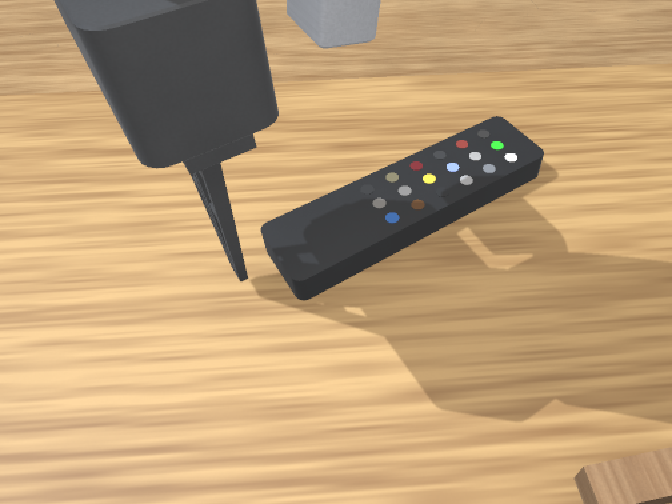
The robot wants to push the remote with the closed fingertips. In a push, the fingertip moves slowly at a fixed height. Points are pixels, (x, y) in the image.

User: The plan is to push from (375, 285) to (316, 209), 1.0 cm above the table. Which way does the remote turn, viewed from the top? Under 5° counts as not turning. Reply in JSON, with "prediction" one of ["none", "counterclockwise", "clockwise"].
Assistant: {"prediction": "clockwise"}
